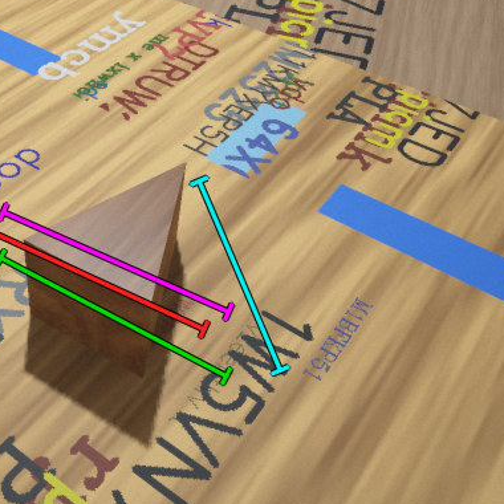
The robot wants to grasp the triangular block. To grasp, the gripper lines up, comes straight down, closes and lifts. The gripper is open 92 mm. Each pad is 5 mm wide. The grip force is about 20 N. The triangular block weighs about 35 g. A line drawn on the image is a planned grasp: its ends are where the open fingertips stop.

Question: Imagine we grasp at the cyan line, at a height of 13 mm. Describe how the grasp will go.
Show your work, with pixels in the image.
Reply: Open fingertips: [199, 181] and [280, 370]
Way in: clear.
Between the pads: nothing. They close 10 mm to the side of it.
Answer: The fingers miss it, and close on air.
